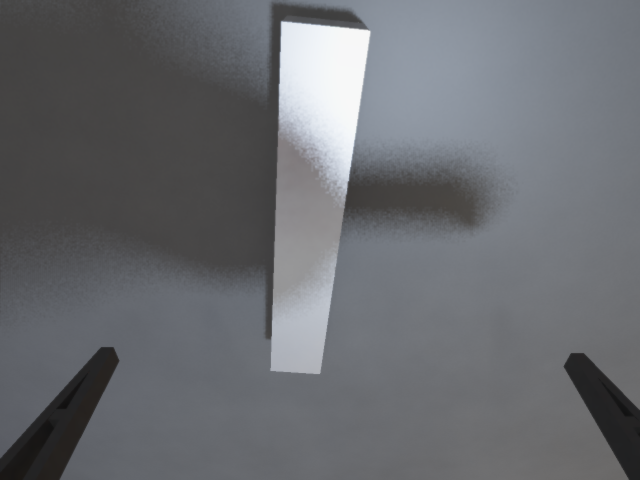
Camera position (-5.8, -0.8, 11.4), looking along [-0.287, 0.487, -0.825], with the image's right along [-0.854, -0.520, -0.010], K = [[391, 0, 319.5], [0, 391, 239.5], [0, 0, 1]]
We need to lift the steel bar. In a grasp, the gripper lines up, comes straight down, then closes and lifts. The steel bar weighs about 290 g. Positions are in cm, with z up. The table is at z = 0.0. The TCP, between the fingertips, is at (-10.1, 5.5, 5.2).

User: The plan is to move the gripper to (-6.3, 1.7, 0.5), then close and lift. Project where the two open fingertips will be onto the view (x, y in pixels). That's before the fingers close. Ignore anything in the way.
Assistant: (84, 82) and (496, 85)

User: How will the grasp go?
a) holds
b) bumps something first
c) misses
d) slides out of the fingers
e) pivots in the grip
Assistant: a

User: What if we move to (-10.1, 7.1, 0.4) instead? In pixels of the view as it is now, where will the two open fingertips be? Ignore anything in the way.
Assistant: (162, 272) and (463, 276)

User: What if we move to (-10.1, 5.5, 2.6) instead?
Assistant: (154, 283) and (523, 288)

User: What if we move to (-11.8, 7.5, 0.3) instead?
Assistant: (201, 294) and (486, 297)

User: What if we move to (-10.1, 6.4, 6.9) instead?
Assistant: (71, 440) and (574, 446)
